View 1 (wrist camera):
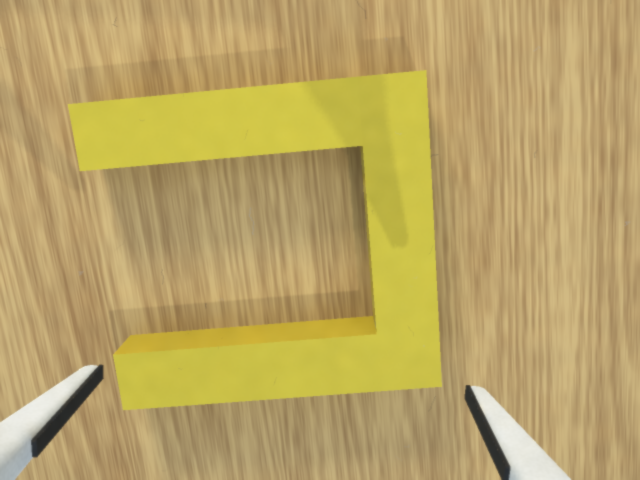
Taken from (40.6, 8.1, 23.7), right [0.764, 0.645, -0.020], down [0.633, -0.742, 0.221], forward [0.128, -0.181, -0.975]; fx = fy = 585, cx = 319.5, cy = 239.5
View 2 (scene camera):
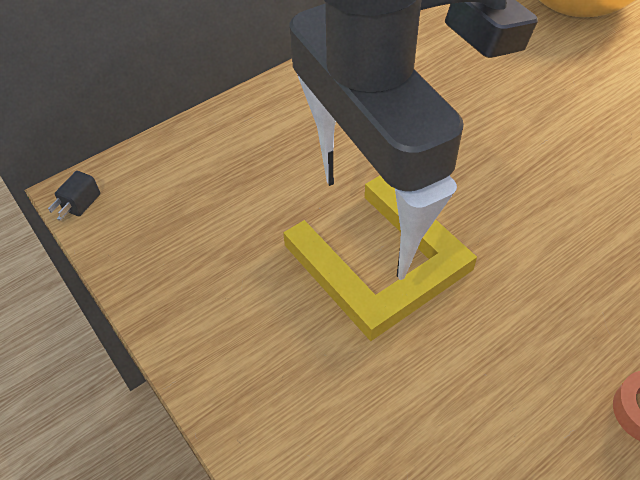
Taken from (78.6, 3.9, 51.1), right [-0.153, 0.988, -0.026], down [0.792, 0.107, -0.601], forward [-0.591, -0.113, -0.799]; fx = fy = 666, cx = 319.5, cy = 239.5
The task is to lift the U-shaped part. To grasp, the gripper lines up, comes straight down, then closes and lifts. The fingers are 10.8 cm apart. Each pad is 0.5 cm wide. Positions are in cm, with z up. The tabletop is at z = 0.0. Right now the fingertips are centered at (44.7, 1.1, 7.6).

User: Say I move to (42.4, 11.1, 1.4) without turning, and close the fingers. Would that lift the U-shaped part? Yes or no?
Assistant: No
